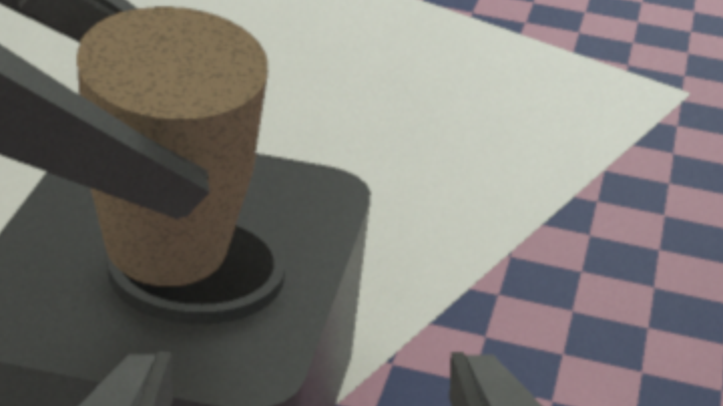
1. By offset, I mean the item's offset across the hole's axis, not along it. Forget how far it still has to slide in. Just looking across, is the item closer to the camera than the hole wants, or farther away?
closer
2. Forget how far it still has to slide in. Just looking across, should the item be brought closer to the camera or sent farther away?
farther away
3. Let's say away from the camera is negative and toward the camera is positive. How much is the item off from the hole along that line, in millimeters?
+9.8 mm
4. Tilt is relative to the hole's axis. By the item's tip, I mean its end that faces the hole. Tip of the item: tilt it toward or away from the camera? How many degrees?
Toward, 9.1°
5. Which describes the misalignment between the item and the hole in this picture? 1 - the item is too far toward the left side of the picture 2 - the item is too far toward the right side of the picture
1
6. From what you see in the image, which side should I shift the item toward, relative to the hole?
The right
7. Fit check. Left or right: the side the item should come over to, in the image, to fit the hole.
Right
